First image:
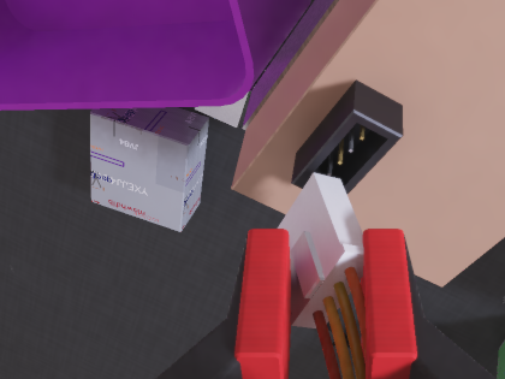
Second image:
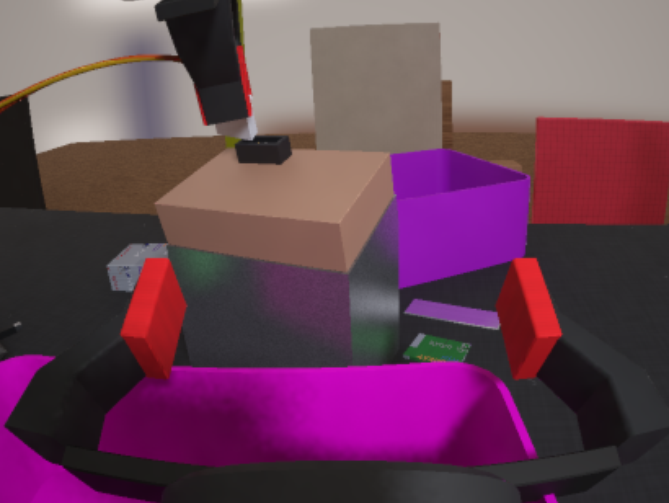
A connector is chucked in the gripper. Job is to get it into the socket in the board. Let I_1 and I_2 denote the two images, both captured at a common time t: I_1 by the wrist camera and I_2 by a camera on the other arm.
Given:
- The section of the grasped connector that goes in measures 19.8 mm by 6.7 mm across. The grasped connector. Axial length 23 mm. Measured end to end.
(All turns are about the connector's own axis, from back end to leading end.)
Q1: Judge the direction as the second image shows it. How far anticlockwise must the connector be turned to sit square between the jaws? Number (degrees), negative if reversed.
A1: 30

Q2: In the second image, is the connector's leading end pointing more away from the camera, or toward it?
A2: Away

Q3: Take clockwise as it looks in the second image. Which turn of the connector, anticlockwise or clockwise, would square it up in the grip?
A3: Anticlockwise
